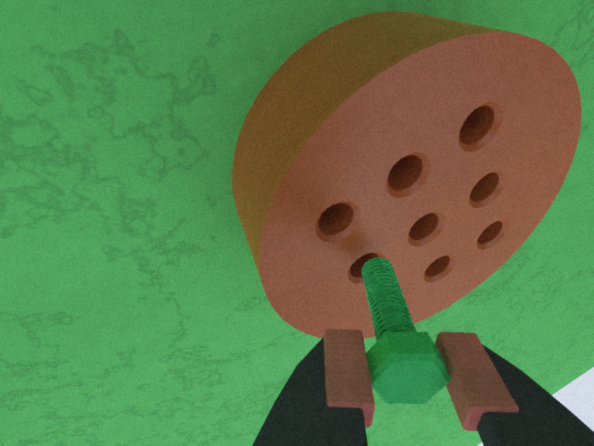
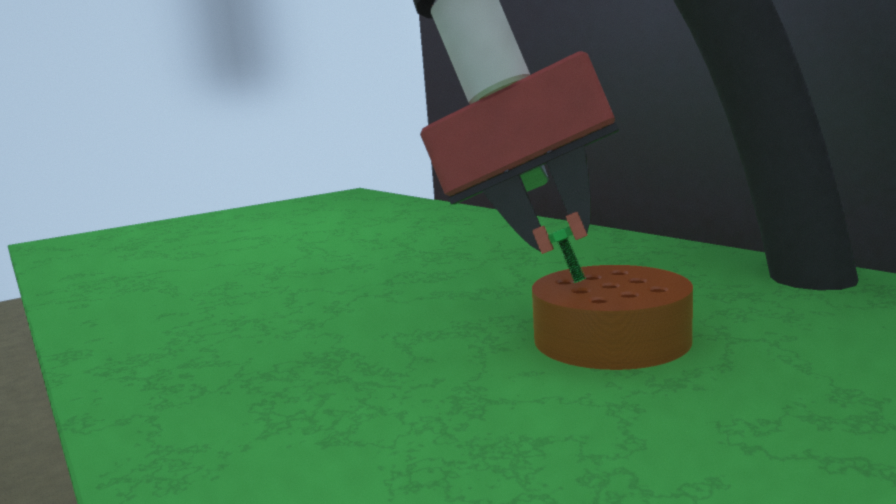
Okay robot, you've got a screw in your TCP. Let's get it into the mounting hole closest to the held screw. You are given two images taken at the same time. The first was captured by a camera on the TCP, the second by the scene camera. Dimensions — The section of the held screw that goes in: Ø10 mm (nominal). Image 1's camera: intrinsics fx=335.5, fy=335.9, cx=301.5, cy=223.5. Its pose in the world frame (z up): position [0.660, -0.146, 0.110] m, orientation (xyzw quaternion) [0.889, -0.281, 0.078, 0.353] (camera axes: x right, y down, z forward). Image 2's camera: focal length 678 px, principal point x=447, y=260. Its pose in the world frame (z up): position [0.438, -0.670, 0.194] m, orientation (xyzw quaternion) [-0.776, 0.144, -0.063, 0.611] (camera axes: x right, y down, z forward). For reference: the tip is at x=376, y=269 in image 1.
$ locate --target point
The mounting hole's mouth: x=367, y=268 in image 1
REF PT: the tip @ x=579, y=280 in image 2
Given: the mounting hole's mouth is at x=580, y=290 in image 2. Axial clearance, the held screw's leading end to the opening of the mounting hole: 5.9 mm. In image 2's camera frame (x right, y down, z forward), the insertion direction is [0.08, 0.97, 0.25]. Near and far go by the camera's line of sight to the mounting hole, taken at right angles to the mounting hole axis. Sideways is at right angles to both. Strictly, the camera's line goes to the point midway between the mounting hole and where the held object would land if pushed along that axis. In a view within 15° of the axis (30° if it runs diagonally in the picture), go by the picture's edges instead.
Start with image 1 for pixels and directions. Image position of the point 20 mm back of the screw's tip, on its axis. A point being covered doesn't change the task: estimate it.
x=390, y=314
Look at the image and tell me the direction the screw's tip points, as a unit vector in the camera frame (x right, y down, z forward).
[0.02, -0.47, 0.88]
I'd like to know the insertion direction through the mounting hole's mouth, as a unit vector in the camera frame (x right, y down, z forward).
[-0.34, -0.58, 0.74]
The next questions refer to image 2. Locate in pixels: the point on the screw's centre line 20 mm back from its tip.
x=569, y=255
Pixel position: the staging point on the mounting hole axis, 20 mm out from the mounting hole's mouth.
x=579, y=264
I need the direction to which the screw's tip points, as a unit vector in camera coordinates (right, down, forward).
[0.39, 0.92, -0.01]
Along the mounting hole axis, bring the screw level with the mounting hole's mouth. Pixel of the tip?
x=580, y=288
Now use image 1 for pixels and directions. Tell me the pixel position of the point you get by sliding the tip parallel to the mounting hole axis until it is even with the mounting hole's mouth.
x=367, y=257
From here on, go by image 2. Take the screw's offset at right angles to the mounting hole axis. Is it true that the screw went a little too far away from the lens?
Yes
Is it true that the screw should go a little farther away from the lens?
No
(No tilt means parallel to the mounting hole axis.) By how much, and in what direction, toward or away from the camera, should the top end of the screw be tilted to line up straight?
11° toward the camera
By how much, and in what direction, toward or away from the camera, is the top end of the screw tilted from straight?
11° away from the camera
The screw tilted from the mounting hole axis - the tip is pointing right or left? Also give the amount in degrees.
21 degrees right
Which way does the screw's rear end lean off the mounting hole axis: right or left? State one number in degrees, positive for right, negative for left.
-21
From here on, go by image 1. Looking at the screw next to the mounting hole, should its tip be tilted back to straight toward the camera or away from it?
Its tip should be tilted back toward the camera.
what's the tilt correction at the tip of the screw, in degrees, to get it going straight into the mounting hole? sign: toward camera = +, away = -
+20°
